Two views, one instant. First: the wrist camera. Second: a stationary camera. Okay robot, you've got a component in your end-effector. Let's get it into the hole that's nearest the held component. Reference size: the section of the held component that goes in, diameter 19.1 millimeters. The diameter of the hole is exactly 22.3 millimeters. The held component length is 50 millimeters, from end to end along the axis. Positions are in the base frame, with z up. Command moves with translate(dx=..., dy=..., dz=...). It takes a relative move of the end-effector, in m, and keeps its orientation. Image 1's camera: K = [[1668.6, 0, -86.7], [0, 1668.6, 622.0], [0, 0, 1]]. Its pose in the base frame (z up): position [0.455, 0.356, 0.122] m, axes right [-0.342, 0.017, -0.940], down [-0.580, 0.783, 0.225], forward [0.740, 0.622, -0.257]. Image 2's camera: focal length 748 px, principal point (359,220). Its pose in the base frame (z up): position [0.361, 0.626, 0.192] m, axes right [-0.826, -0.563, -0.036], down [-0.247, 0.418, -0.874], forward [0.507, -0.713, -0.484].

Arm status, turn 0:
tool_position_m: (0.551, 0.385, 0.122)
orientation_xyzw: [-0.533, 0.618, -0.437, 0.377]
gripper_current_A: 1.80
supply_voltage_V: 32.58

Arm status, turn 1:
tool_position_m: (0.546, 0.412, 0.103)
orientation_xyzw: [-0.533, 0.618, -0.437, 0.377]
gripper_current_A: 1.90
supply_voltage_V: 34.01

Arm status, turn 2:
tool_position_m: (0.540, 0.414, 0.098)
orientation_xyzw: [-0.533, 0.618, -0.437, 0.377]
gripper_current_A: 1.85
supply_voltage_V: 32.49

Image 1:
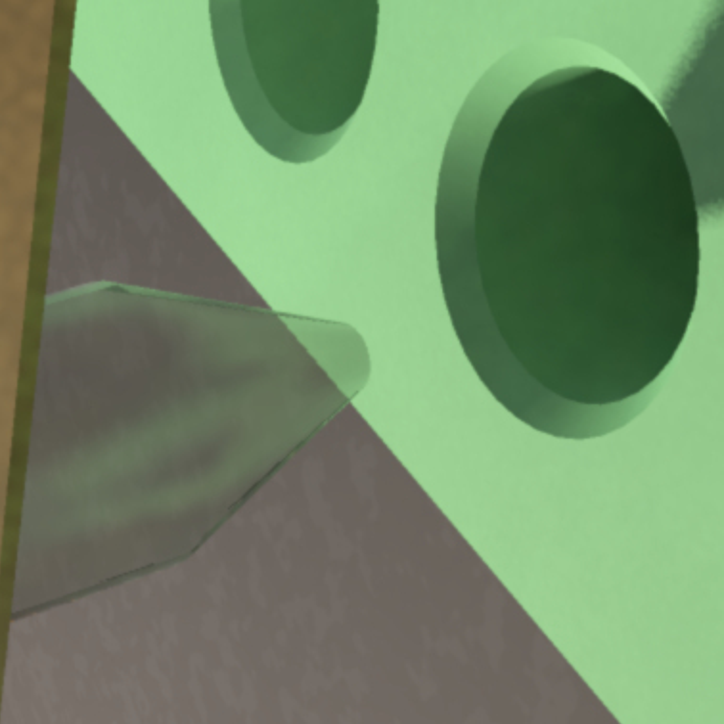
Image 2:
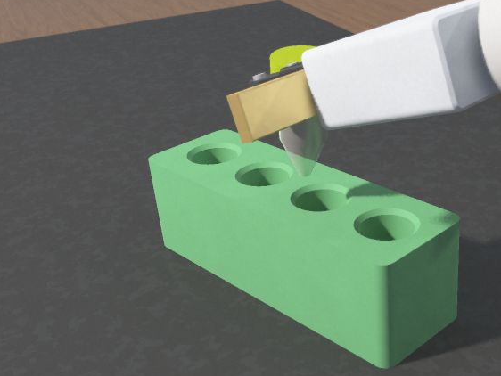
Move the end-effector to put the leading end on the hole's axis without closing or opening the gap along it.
translate(dx=-0.002, dy=-0.007, dz=0.000)

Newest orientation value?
[-0.533, 0.618, -0.437, 0.377]
